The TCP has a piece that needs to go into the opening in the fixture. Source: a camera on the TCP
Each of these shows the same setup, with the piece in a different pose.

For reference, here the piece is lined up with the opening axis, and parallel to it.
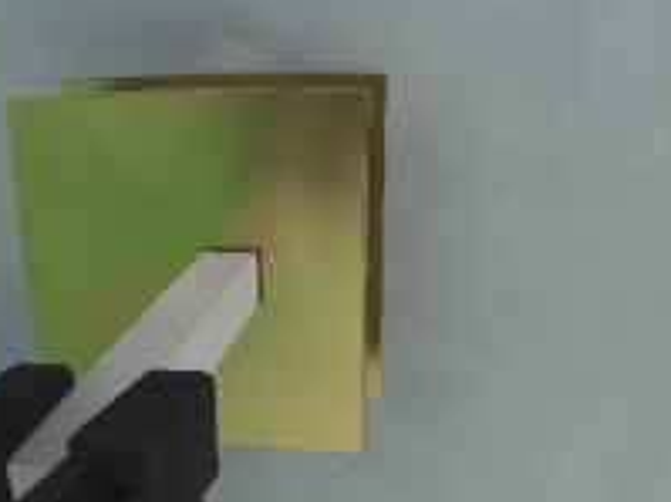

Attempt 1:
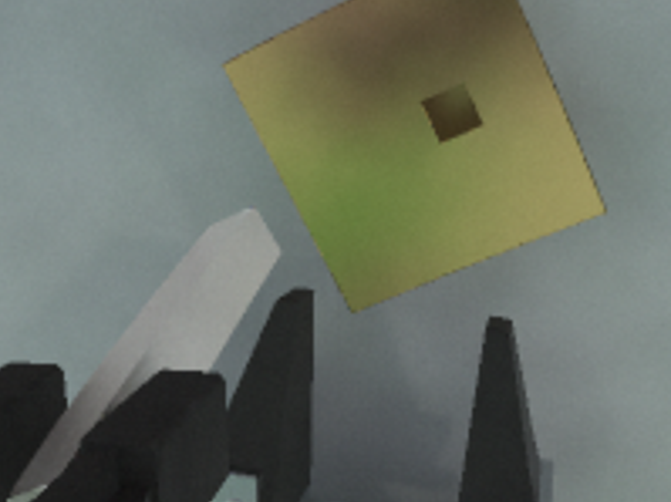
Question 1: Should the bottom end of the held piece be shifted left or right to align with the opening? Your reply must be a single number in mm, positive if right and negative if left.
28.5
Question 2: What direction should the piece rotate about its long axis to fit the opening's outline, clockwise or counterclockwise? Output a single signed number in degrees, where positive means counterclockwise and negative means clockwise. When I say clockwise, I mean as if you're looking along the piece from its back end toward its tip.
0
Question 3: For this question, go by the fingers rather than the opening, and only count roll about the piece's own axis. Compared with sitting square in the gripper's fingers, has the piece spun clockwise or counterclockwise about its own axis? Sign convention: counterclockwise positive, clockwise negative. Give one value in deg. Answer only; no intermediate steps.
26
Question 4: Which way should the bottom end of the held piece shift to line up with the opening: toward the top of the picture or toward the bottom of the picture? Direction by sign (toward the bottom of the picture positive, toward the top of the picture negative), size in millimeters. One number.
-10.9
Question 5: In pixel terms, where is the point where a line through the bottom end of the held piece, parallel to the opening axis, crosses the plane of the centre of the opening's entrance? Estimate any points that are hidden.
(312, 166)
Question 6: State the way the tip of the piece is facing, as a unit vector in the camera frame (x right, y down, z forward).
[0.12, -0.61, 0.78]

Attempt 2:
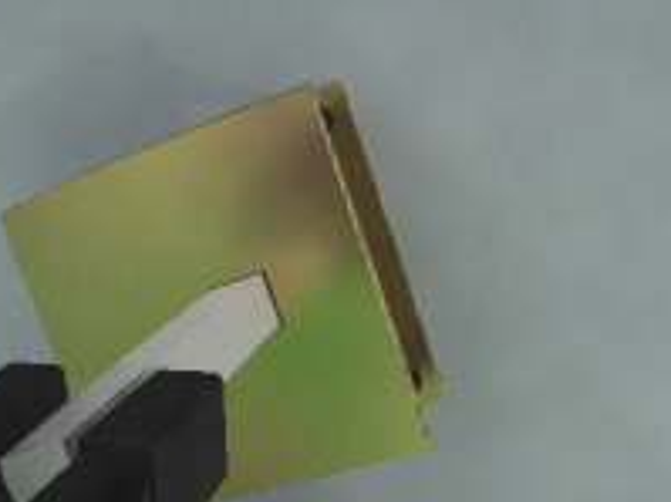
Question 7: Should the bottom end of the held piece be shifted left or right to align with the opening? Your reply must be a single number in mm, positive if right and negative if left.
0.2
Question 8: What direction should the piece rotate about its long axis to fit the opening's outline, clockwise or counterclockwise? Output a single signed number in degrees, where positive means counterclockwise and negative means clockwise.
0
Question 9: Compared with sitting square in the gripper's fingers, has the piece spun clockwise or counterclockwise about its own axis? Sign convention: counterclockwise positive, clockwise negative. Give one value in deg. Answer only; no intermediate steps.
20
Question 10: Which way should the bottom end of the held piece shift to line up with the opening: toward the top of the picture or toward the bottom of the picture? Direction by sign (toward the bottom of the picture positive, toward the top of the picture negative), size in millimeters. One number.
0.1
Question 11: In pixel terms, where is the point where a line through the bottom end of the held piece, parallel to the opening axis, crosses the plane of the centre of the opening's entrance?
(246, 306)
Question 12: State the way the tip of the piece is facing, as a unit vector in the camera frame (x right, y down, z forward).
[0.10, -0.41, 0.91]

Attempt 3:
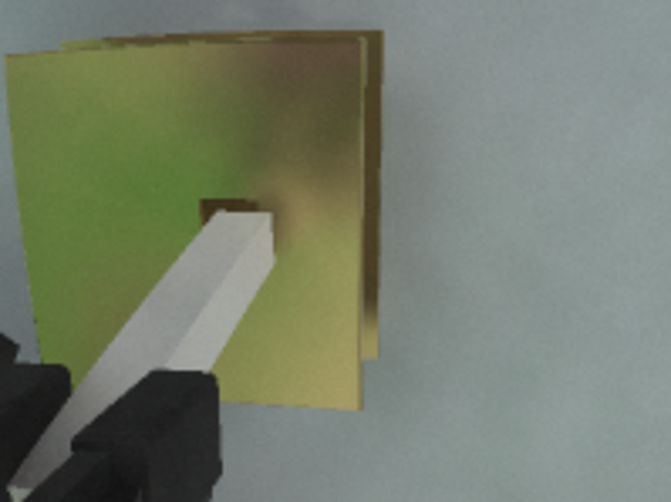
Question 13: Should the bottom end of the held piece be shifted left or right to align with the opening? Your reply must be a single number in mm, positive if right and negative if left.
-3.7
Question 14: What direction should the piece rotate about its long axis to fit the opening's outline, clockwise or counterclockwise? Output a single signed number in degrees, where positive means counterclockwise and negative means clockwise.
0
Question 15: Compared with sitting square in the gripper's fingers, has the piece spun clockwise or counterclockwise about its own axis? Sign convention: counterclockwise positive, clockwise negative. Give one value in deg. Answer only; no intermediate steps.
0
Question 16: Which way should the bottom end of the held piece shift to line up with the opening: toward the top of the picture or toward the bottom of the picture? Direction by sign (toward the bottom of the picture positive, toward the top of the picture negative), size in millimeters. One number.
-0.4
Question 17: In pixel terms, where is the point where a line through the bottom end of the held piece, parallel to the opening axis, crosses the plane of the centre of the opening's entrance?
(252, 230)
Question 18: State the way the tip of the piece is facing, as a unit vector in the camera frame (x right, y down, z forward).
[0.12, -0.61, 0.78]

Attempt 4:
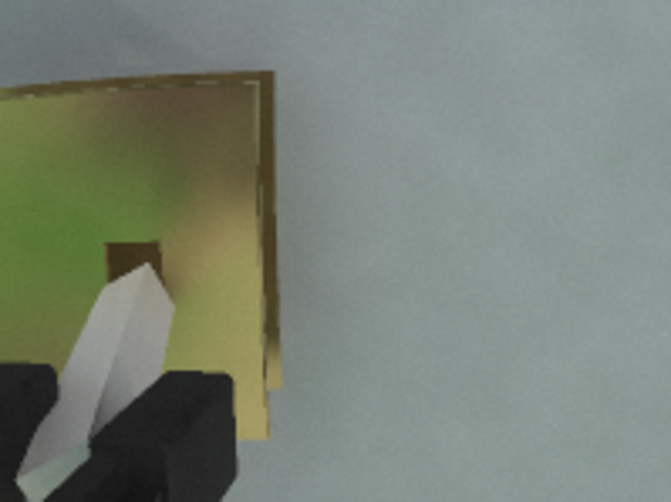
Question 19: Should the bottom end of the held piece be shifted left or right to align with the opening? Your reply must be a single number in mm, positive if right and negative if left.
-1.1
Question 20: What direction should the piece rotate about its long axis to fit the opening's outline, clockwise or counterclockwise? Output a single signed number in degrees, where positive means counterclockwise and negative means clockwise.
-25
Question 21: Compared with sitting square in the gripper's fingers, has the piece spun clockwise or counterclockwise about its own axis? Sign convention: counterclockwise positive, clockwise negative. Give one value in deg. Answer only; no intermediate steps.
26
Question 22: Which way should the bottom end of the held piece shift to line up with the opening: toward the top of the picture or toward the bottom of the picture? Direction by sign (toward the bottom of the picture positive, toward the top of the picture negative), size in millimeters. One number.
-3.6
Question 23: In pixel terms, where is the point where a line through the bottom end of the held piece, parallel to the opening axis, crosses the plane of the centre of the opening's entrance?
(143, 291)
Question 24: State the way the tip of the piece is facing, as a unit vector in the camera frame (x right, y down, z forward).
[-0.22, -0.44, 0.87]
